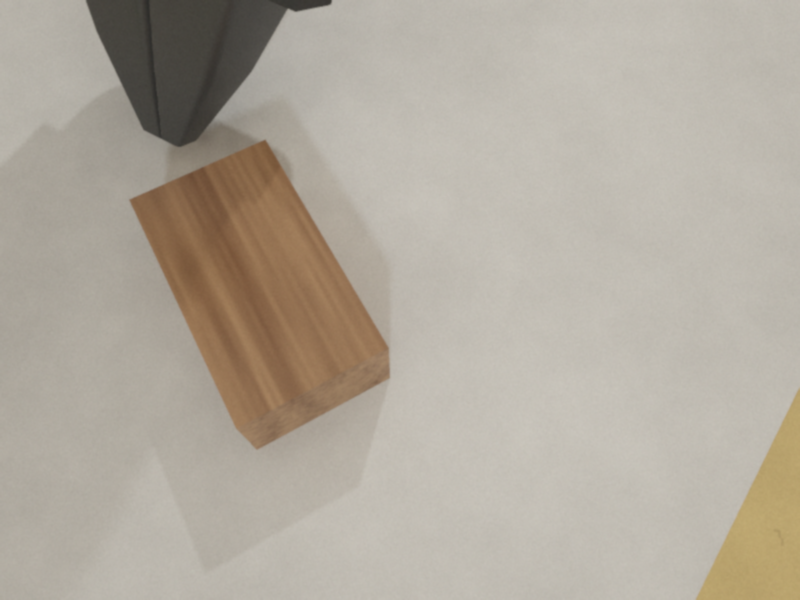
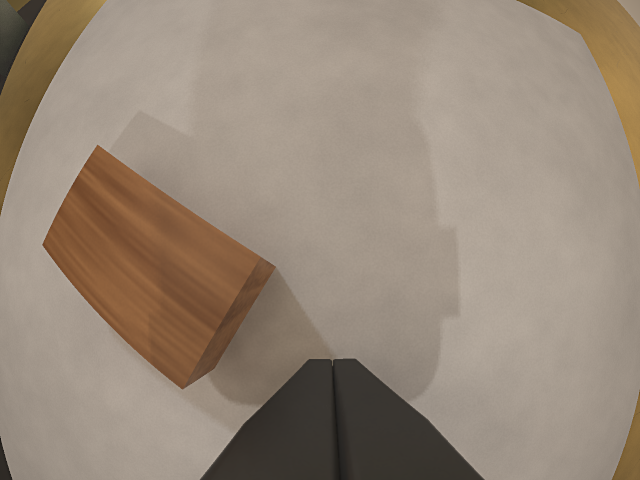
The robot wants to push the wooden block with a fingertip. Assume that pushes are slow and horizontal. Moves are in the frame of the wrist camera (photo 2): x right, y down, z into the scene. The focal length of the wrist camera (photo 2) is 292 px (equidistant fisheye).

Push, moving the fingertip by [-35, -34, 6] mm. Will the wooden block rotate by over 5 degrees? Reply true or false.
true
